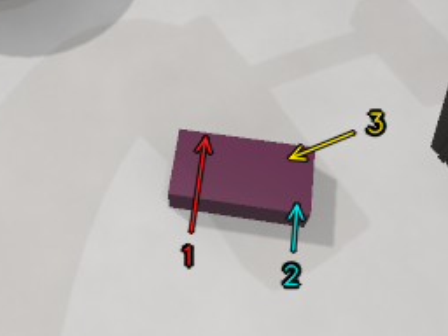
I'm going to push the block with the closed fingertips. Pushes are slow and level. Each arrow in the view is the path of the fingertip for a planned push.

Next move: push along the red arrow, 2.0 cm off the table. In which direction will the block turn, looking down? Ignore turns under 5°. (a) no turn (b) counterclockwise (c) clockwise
c
